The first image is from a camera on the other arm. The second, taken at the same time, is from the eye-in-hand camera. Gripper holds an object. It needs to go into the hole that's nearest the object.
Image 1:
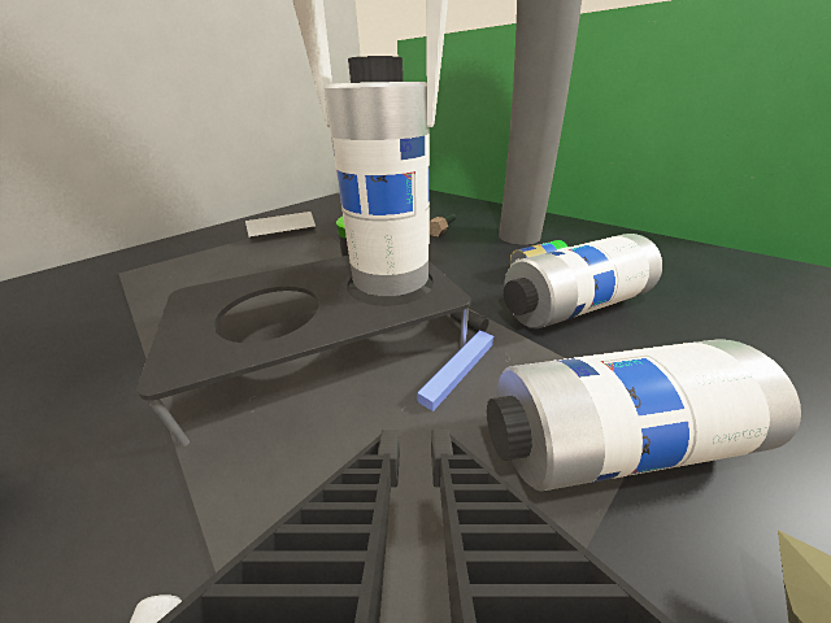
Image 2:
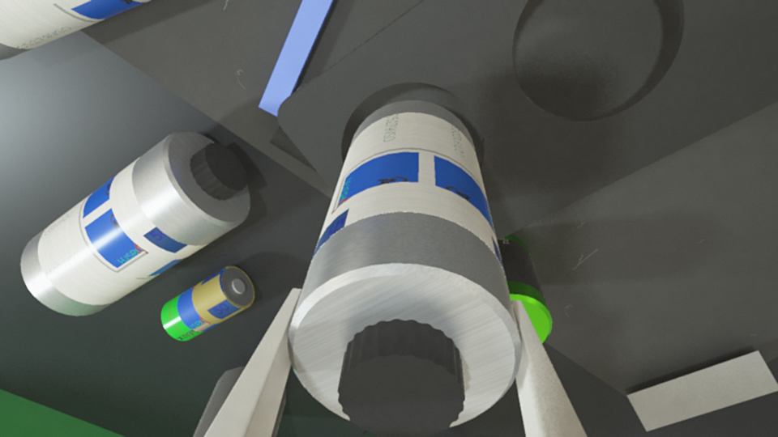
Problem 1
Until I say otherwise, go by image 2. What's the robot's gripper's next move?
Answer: It's lined up and straight, so slide it straight in.
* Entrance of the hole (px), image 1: (390, 282)
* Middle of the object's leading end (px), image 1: (391, 278)
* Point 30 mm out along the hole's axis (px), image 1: (388, 249)
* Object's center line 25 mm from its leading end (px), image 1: (389, 250)
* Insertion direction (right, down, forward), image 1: [0.02, 0.82, 0.57]
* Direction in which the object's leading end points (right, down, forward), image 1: [0.02, 0.82, 0.57]
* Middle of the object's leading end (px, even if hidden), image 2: (411, 160)
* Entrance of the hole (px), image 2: (412, 153)
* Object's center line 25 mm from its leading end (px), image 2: (410, 182)
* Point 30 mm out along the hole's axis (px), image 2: (410, 179)
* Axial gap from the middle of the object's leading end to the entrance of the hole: 2 mm
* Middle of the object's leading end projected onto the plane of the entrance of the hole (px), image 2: (411, 158)
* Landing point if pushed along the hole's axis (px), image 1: (391, 280)

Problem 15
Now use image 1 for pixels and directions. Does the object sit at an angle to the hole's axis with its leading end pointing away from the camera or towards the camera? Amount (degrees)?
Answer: 0°

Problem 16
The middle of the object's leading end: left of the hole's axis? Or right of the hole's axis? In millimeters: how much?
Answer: 1 mm right
